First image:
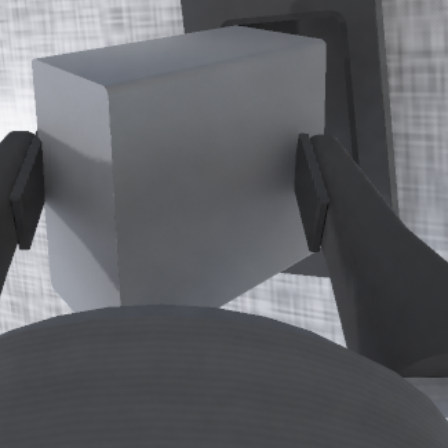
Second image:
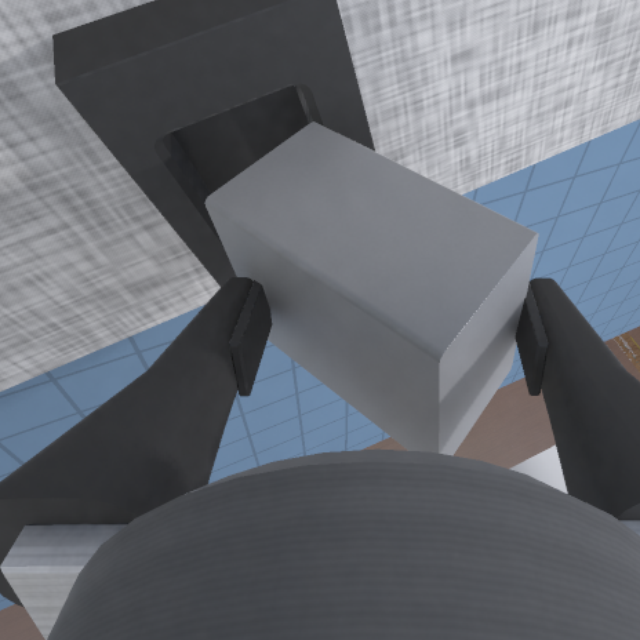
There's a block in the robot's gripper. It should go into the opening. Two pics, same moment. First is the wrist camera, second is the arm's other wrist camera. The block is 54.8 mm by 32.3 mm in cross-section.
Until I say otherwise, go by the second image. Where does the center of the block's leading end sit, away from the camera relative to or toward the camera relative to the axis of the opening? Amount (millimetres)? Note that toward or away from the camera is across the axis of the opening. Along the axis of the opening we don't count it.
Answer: away, 0.2 mm
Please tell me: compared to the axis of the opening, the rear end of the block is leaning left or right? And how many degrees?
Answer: right, 27.7 deg
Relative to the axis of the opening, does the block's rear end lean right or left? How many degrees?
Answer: right, 27.7 deg
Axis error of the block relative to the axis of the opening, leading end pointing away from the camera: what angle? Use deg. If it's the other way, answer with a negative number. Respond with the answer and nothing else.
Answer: 1.5
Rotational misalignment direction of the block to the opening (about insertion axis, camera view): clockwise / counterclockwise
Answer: clockwise
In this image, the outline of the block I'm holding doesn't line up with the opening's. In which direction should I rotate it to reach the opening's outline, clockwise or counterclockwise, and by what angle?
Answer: Counterclockwise, 8.0°.
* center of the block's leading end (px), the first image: (274, 133)
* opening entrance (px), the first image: (288, 117)
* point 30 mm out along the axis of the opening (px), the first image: (258, 148)
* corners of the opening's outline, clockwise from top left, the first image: (224, 26), (338, 16), (356, 212), (244, 205)
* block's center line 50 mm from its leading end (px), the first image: (111, 190)
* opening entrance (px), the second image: (272, 190)
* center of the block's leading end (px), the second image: (288, 237)
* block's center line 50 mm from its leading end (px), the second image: (451, 343)
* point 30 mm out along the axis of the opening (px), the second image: (305, 274)
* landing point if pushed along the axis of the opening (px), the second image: (270, 191)
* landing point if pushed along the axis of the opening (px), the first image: (290, 116)
